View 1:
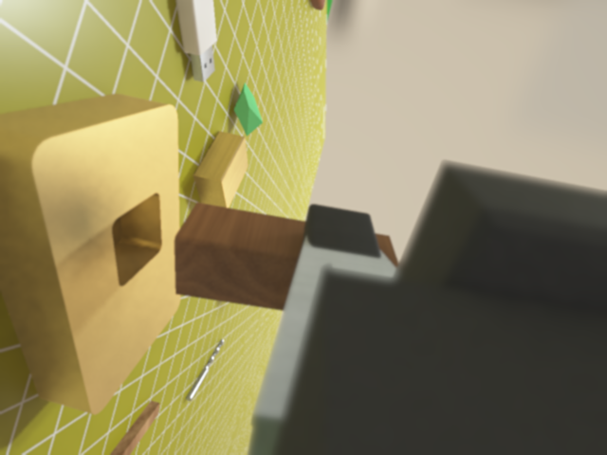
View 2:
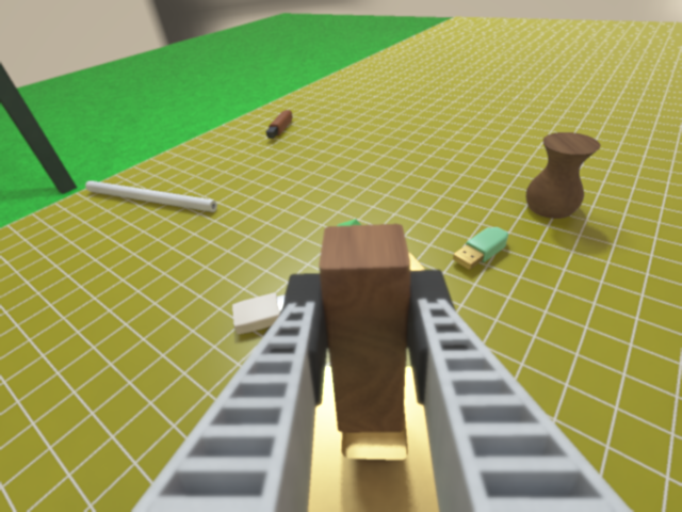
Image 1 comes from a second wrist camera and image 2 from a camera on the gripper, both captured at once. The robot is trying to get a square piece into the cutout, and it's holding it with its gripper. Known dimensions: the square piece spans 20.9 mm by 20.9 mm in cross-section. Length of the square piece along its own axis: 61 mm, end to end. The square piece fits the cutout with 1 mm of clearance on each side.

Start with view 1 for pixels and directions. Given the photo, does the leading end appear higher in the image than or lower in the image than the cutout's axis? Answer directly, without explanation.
higher
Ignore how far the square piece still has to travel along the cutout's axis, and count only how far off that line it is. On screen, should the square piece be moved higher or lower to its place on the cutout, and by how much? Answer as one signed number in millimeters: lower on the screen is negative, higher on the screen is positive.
-1 mm
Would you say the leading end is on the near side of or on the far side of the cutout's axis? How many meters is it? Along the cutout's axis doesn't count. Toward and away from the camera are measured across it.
near side, 0.001 m
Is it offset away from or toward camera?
Toward
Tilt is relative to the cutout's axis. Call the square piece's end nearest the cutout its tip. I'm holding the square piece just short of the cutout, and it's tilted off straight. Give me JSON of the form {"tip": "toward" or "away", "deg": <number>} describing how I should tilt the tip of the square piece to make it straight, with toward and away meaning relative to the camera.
{"tip": "away", "deg": 8}
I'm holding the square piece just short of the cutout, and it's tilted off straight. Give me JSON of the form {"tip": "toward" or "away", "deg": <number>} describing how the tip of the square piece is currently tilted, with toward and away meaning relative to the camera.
{"tip": "toward", "deg": 8}
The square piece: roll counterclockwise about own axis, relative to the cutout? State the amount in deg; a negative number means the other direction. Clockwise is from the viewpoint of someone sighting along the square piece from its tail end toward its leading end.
2
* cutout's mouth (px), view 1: (140, 238)
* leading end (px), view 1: (187, 247)
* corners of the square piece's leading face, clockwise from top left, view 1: (198, 200), (197, 254), (175, 297), (173, 237)
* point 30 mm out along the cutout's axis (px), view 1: (234, 261)
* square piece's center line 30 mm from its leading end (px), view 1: (286, 263)
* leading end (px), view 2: (369, 403)
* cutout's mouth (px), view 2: (374, 424)
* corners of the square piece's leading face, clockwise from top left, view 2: (338, 378), (398, 377), (404, 432), (336, 432)
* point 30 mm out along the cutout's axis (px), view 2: (371, 378)
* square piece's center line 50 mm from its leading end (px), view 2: (365, 279)
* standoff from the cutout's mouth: 0.015 m
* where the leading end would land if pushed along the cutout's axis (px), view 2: (370, 425)
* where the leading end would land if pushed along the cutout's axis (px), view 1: (139, 235)
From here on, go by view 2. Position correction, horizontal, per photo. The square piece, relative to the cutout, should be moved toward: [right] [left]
Right
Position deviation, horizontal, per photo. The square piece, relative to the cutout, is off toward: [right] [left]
Left
